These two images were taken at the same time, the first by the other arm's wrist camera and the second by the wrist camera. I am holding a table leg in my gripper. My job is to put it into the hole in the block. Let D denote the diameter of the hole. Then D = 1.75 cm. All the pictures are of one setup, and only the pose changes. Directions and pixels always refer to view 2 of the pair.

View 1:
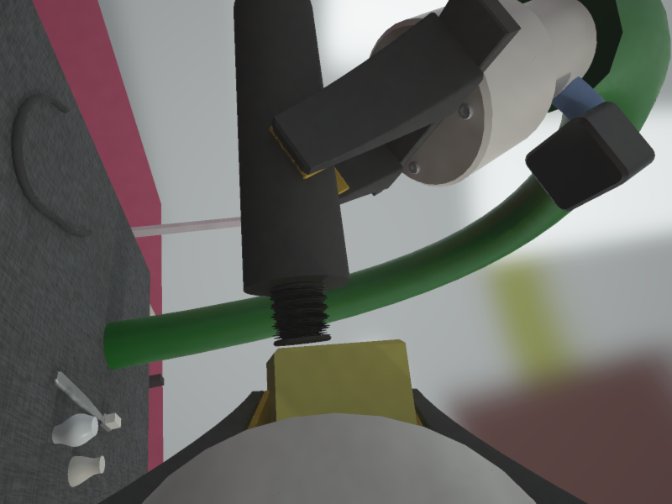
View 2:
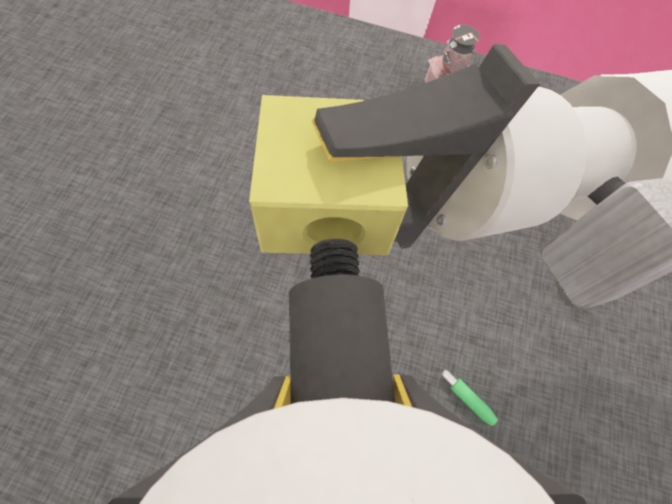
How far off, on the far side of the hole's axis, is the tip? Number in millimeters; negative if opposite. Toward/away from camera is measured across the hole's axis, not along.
5.5
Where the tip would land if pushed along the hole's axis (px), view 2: [333, 243]

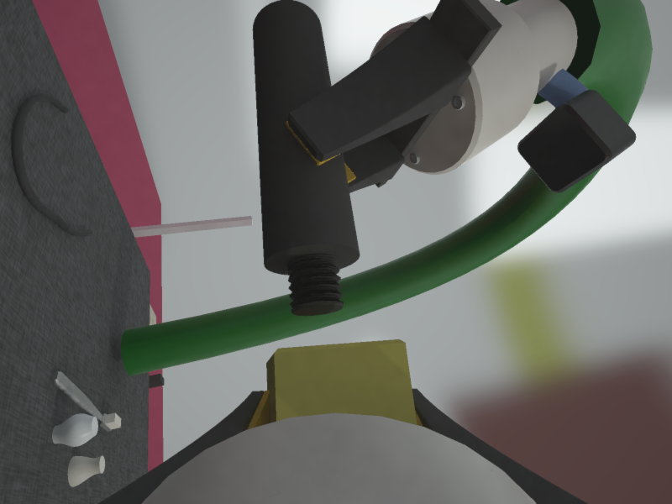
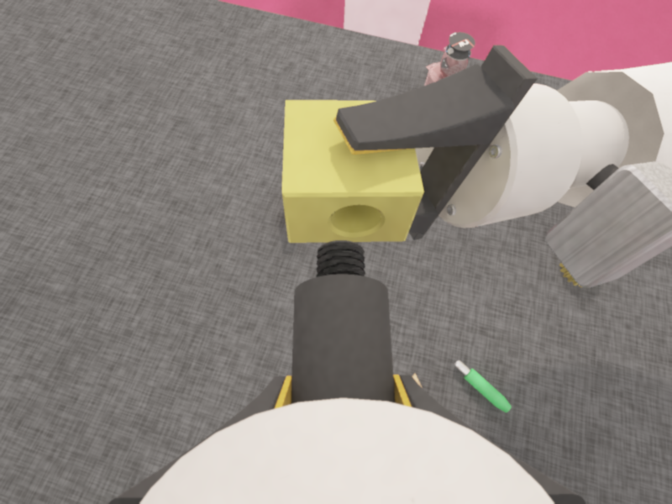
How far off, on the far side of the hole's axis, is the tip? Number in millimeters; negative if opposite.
-0.9
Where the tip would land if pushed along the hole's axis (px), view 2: [338, 221]

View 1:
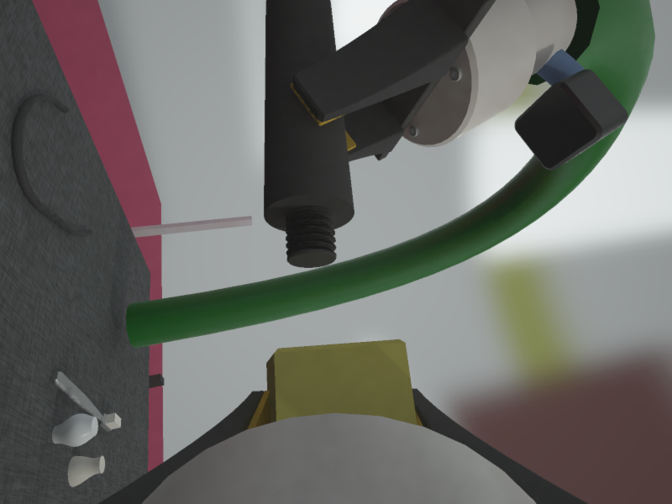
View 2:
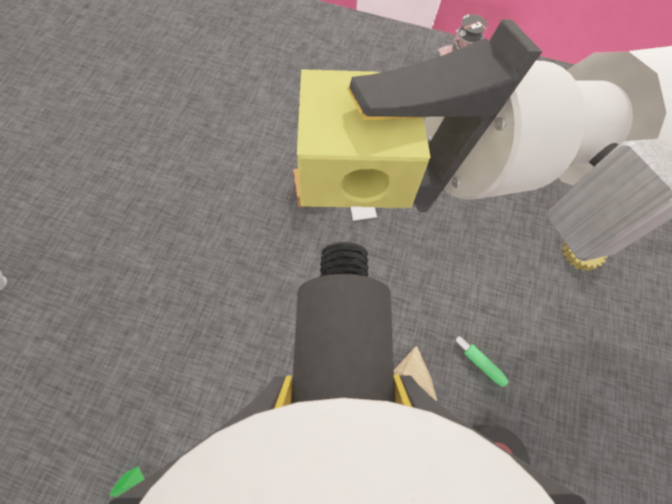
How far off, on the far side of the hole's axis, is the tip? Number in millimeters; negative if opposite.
-0.9
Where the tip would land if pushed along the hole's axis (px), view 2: [343, 186]

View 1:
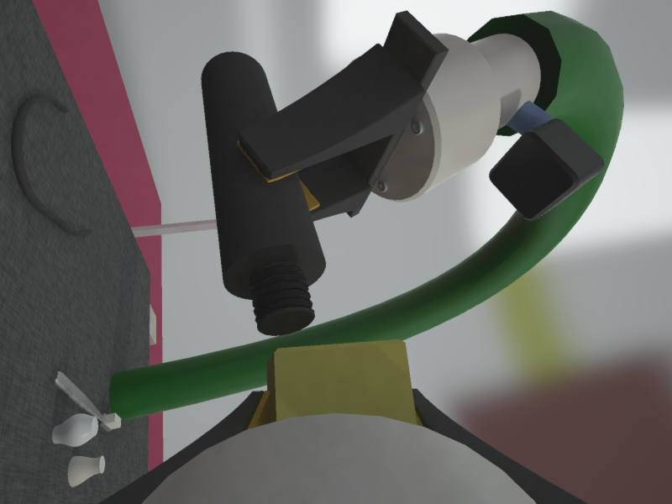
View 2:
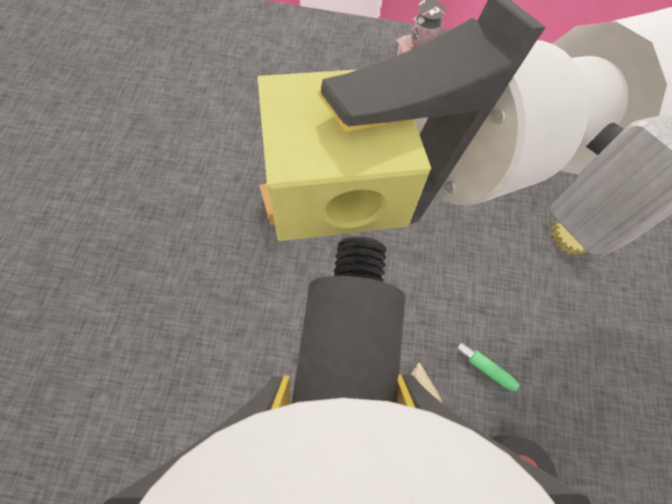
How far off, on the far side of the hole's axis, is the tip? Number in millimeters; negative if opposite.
9.8
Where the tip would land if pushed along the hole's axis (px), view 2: [357, 226]

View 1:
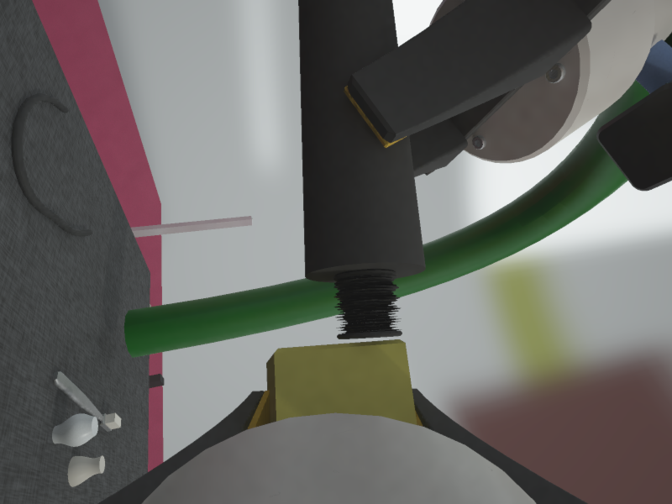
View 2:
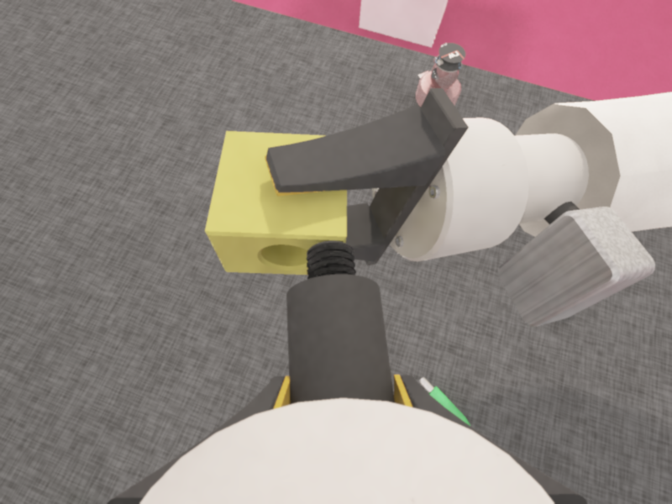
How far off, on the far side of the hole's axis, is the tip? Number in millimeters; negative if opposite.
-9.2
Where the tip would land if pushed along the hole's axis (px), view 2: [329, 248]
